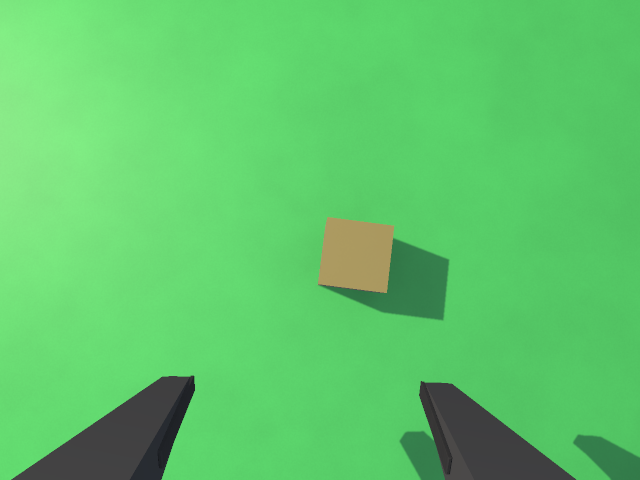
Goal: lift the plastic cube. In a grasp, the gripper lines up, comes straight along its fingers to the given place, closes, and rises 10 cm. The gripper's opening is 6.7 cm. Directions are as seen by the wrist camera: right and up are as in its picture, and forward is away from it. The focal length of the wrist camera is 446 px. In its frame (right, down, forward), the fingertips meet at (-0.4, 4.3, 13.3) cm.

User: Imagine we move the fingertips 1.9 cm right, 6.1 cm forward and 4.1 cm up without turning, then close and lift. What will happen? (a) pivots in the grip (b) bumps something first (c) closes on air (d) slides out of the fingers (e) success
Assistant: e

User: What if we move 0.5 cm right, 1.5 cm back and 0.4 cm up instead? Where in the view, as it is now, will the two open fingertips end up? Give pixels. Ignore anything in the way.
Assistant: (198, 385) and (451, 391)

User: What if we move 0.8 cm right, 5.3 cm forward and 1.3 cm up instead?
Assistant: (249, 310) and (410, 314)

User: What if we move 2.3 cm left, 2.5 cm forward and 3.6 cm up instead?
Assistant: (150, 256) and (339, 262)

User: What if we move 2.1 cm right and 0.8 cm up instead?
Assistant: (266, 356) and (490, 361)

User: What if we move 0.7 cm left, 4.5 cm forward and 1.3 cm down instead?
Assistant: (207, 378) and (376, 382)

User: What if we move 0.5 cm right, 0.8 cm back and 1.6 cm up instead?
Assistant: (205, 333) and (444, 340)
